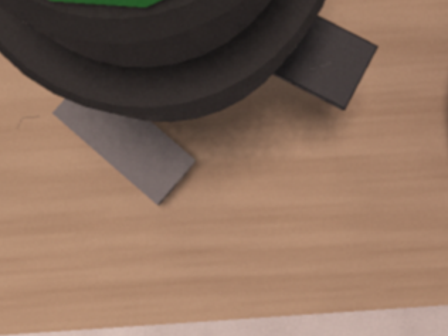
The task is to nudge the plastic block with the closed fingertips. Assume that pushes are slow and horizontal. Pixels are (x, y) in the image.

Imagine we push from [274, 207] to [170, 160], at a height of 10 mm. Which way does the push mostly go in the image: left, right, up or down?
left

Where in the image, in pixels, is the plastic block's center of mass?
[126, 140]

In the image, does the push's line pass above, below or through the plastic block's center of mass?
Through it

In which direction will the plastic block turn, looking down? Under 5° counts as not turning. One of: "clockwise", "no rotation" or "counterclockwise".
no rotation
